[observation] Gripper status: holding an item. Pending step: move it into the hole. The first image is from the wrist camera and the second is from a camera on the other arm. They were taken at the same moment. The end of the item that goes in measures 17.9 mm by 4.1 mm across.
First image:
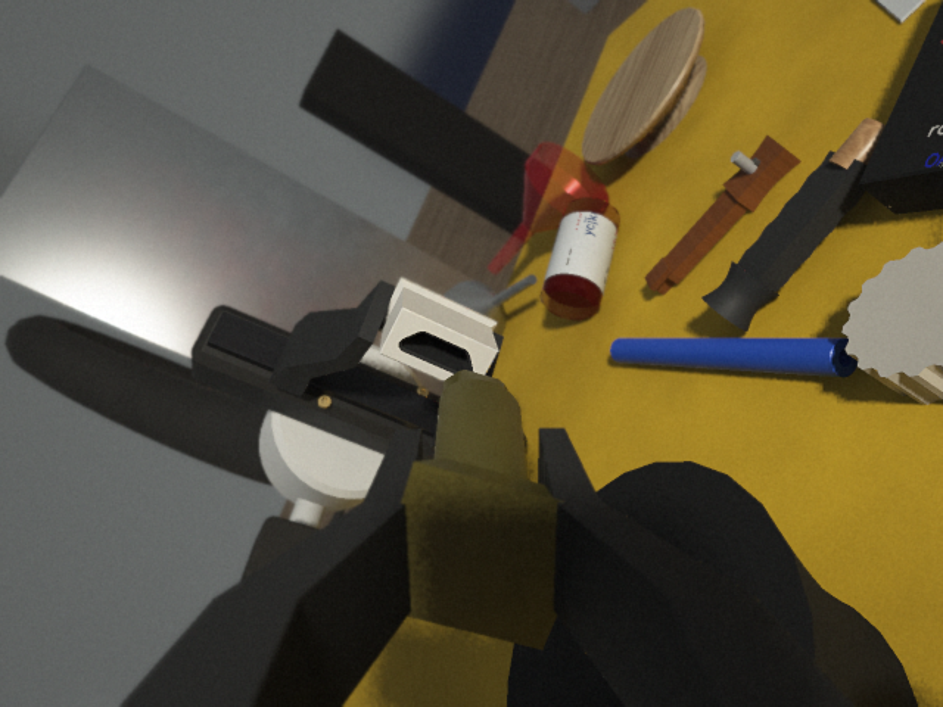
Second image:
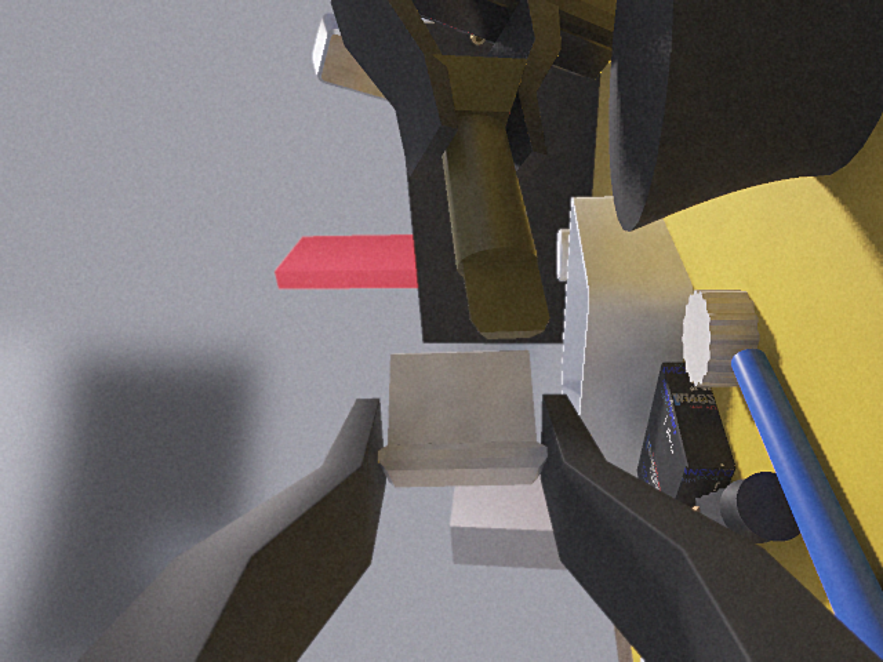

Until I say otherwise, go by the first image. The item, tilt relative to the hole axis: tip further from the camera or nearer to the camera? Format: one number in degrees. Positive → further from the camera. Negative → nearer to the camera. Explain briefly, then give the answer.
Tip at (479, 380)
50 mm back along its center line: (480, 480)
If it were straight, that would be at (505, 491)
The difference has a component of 14.4 px nearer to the camera
At about 4.6 px/mm, that's 14.4 / 4.6 = 3.1 mm
Its tail end leans asin(3.1 / 50) = 4° that way, so its tip points further from the camera
=> 4
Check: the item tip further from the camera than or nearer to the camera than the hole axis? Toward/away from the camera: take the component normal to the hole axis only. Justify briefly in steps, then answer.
The first image: tip at (479, 380), hole at (439, 352)
The second image: tip at (510, 334), hole at (459, 364)
Let g be the gap along the axis, d the offset away from the first image's camera, and s the offset to the right in the first image
s ≈ 9.2 mm
In the first image it looks 7.9 mm out along the axis: 0.37 g + 0.93 d - 0.07 s = 7.9
In the second image it looks 6.2 mm out along the axis: 0.92 g + 0.33 d - 0.23 s = 6.2
Solving: g = 6.7 mm, d = 6.5 mm
=> Further
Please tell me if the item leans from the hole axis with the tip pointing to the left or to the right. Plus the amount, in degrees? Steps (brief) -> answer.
Tip at (479, 380)
50 mm back along its center line: (480, 480)
If it were straight, that would be at (505, 491)
The difference has a component of 22.3 px to the left
At about 5.45 px/mm, that's 22.3 / 5.45 = 4.1 mm
Its tail end leans asin(4.1 / 50) = 5° that way, so its tip points to the right
=> Right, 5°
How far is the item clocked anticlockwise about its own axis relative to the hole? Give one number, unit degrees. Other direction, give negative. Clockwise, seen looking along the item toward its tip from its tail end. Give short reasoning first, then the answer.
Across its tip, its midline runs from (453, 372) to (505, 387)
Matched to the hole, that would run from (455, 368) to (503, 391)
So it's rolled about 10° anticlockwise
=> 10
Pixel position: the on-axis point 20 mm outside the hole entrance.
(442, 384)
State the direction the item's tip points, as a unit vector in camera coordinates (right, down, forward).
[0.01, -0.33, 0.95]
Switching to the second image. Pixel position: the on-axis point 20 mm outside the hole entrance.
(457, 284)
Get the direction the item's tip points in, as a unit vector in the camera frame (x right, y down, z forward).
[0.11, 0.88, -0.46]
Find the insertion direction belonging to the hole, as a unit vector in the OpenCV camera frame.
[0.01, 0.89, -0.46]
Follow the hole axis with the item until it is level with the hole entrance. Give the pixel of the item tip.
(512, 363)
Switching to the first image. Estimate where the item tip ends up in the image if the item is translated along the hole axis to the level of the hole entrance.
(477, 369)
